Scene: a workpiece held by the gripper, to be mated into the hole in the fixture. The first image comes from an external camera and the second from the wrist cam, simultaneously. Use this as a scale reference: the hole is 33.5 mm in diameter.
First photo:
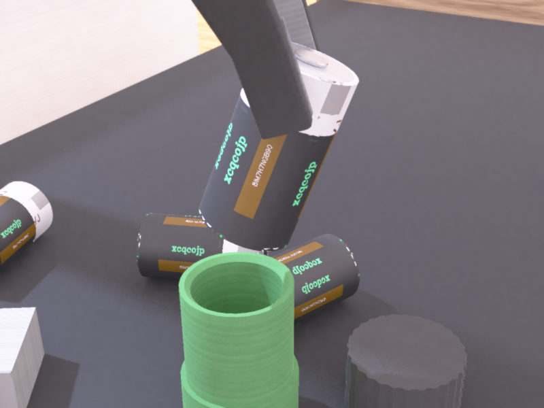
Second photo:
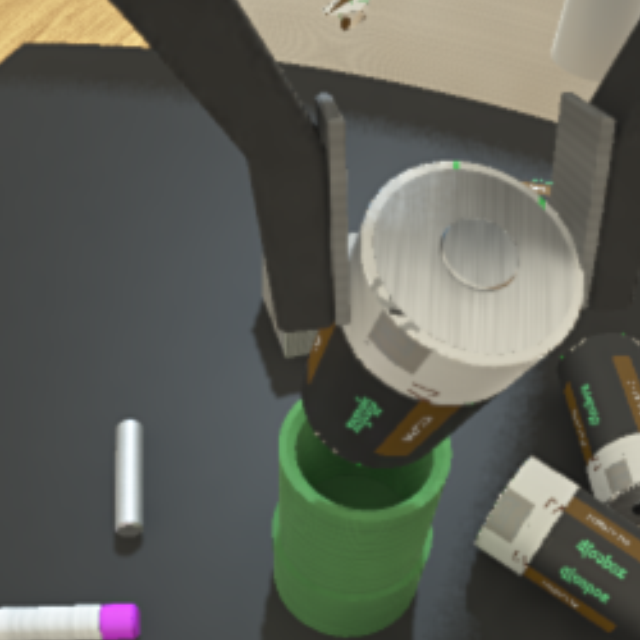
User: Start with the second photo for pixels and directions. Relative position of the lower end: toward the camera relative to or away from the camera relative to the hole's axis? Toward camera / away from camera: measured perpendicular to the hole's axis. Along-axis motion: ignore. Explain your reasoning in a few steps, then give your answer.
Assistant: The second photo: lower end at [378, 392], hole at [365, 445]
The first photo: lower end at [244, 224], hole at [236, 282]
Let g be the gap along the axis, d the offset away from the second photo's camera, and s the offset to the right in the second photo
s ≈ 1.0 mm
In the second photo it looks 11.3 mm out along the axis: 0.58 g + 0.82 d = 11.3
In the first photo it looks 19.6 mm out along the axis: 0.83 g + 0.26 d + 0.5 s = 19.6
Solving: g = 24.0 mm, d = -3.2 mm
Answer: toward
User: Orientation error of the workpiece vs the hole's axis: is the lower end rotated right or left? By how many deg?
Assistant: left, 10°
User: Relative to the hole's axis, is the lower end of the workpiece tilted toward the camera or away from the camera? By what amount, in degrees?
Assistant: away, 18°
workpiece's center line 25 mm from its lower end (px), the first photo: [269, 161]
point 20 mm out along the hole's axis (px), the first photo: [234, 234]
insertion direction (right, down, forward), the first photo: [0.01, 0.88, 0.47]
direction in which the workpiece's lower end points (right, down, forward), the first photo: [-0.35, 0.84, 0.42]
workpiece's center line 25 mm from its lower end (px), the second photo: [410, 349]
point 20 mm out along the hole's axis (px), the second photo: [374, 392]
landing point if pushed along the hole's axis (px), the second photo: [367, 457]
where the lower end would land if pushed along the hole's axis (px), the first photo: [246, 282]
